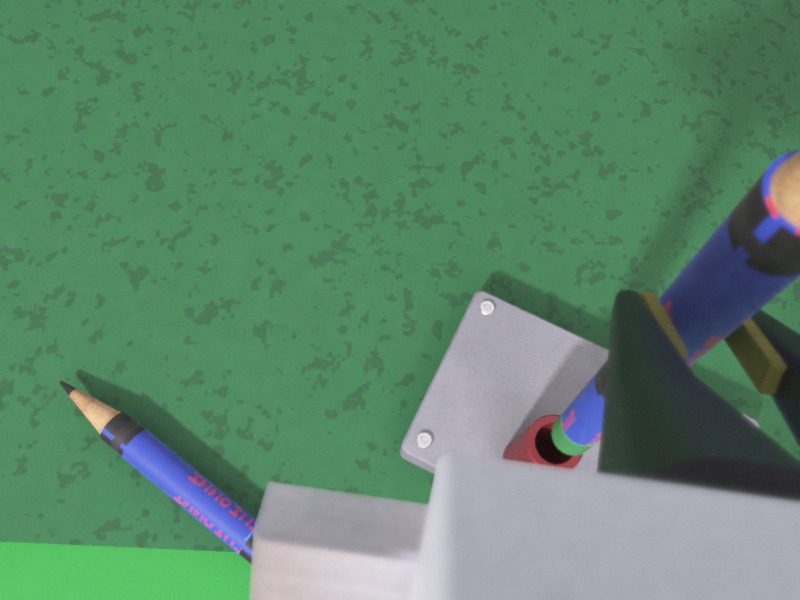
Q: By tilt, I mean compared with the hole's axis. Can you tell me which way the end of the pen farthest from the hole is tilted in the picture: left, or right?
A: Left

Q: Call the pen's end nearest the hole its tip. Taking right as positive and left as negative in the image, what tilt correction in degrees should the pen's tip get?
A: -4°

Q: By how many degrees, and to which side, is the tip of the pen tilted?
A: 4° to the right

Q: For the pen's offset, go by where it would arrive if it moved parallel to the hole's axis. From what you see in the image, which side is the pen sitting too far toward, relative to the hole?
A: The right

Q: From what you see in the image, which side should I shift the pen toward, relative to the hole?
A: The left

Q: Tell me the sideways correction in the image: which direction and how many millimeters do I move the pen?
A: Left, 2.2 mm

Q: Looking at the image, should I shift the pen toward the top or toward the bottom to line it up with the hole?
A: Shift it toward the bottom of the image.
